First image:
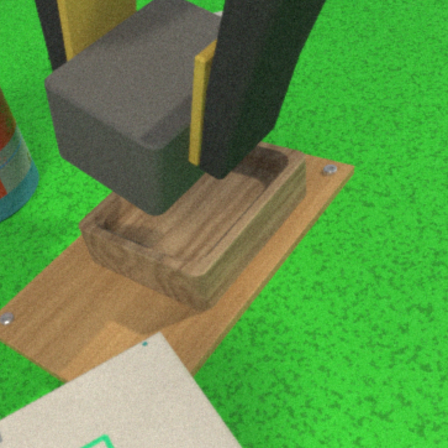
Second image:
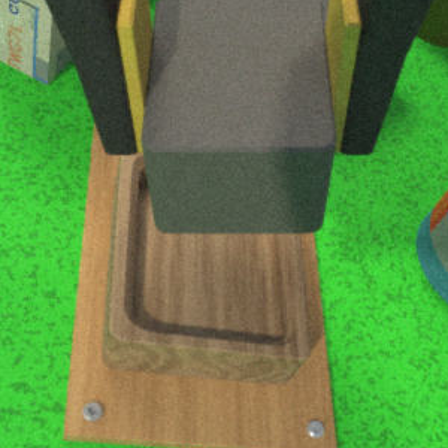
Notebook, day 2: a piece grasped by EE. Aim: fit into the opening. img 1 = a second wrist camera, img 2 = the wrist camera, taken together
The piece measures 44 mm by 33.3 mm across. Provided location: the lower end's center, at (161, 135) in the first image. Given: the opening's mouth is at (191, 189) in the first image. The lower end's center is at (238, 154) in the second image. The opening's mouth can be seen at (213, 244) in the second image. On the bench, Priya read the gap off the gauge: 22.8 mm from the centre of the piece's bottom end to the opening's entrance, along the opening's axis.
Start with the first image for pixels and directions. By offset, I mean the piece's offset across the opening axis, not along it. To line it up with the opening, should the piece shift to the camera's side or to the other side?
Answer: the other side
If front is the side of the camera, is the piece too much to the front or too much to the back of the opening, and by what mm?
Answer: Too much to the front, 5.3 mm.
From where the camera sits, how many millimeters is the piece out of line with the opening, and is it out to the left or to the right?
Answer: 4.9 mm, to the left
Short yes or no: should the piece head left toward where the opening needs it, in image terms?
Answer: No
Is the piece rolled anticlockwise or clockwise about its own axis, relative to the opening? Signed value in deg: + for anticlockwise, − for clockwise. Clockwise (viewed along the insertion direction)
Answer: -2.1
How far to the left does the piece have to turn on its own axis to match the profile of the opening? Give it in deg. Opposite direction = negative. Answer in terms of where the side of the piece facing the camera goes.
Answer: -2.1
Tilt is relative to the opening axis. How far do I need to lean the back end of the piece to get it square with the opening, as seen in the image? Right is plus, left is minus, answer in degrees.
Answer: -10.2°
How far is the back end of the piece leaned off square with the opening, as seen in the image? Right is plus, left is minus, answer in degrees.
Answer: 10.2°
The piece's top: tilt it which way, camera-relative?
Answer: Away from the camera.
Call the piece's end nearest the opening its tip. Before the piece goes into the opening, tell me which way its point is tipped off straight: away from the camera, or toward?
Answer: Away
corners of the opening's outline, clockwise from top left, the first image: (95, 220), (189, 133), (287, 157), (194, 260)
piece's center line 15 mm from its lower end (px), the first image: (161, 88)
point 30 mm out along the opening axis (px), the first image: (172, 95)
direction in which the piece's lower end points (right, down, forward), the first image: [0.00, 0.52, 0.85]
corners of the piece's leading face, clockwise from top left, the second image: (168, 87), (309, 87), (320, 233), (157, 233)
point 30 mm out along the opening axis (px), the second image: (251, 156)
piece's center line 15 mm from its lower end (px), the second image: (238, 97)
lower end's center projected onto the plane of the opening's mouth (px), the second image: (211, 220)
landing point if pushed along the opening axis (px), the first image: (177, 204)
